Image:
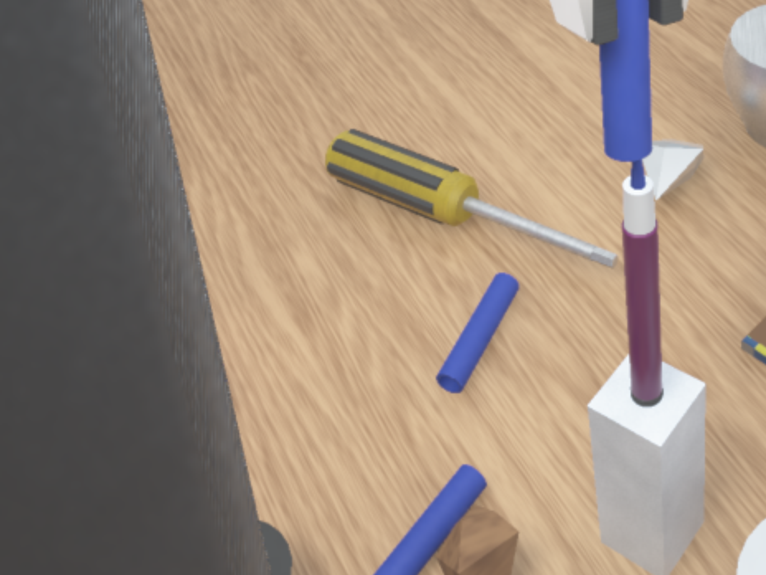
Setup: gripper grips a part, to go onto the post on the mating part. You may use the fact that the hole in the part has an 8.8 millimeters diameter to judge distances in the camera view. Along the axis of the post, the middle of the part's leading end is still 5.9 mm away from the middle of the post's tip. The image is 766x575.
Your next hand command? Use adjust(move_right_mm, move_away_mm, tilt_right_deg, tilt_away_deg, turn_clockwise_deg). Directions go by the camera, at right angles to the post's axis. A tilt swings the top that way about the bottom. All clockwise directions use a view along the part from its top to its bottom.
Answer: adjust(2.0, 4.1, 0, -13, 0)

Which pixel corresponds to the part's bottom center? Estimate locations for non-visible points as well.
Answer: [628, 150]

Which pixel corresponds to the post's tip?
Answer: [636, 157]

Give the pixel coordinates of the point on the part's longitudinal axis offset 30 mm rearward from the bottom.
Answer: [623, 34]

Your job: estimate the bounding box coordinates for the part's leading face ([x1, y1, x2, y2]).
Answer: [604, 139, 652, 162]

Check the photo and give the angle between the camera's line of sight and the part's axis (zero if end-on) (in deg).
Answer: 60.9°

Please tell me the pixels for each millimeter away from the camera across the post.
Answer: 2.8

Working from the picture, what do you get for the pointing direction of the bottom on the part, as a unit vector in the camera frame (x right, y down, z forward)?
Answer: [0.05, 0.90, 0.44]

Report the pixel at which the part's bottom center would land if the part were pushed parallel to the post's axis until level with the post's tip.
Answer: [629, 169]

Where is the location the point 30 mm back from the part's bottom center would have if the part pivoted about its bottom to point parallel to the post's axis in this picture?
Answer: [623, 48]
